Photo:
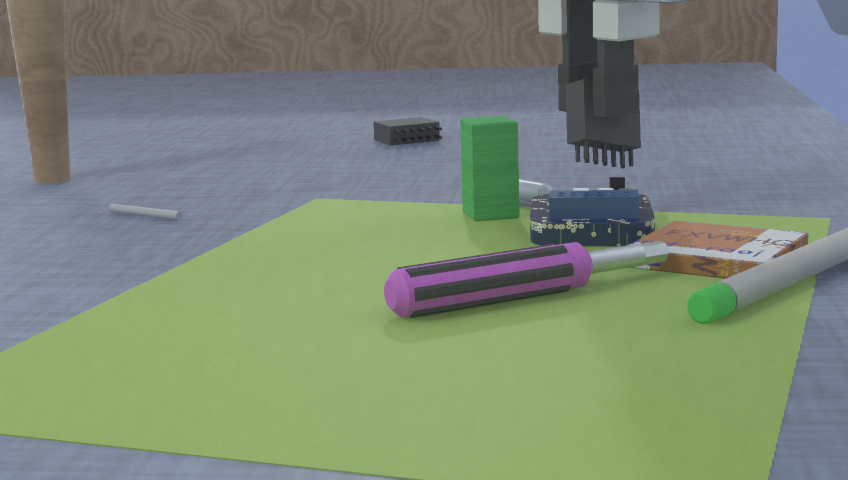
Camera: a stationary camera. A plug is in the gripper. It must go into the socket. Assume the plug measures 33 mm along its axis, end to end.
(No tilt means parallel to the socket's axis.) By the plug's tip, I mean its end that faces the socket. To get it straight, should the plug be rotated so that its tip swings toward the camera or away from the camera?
Away from the camera

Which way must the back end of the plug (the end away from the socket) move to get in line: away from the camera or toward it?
Toward it

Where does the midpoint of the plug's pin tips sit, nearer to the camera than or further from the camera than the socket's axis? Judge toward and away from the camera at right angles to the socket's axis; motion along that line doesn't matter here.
Further

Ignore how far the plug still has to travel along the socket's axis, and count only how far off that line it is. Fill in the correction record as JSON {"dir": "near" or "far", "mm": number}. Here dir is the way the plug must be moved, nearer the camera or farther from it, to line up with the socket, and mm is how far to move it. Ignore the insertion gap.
{"dir": "near", "mm": 37.4}

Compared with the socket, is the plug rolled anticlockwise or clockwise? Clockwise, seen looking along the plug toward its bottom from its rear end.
Anticlockwise

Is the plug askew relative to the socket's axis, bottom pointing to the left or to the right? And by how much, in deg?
Right, 1°

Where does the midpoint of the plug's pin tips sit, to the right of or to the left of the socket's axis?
Right

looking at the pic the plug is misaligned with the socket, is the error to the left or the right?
to the right
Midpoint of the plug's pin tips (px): [604, 163]
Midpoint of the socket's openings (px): [593, 193]
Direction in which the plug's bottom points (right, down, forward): [0.01, 0.99, -0.14]
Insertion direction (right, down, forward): [0.03, 0.97, 0.23]
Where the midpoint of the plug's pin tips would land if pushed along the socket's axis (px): [604, 176]
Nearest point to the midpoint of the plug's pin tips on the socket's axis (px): [593, 180]
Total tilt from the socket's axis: 21°
